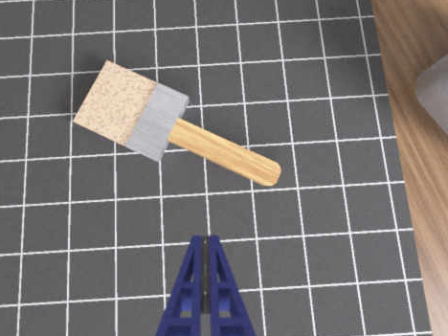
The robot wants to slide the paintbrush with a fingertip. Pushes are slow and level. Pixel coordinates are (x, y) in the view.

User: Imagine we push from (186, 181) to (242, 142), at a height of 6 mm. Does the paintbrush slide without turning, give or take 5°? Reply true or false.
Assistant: false
